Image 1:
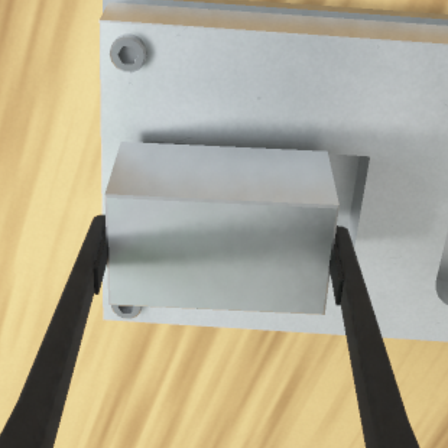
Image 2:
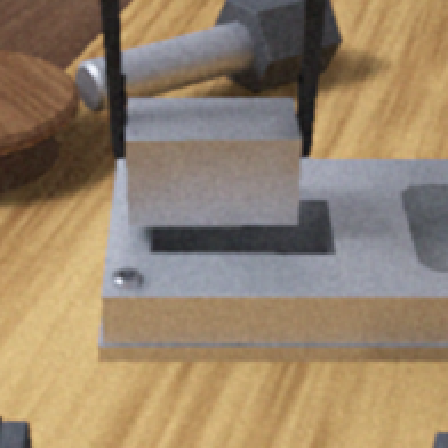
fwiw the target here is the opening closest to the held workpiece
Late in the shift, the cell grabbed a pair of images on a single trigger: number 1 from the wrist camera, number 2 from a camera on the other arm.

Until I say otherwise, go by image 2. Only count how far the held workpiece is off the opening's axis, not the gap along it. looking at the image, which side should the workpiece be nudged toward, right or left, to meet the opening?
right

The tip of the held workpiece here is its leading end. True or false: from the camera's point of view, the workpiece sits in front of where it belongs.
False

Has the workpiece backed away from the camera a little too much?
Yes
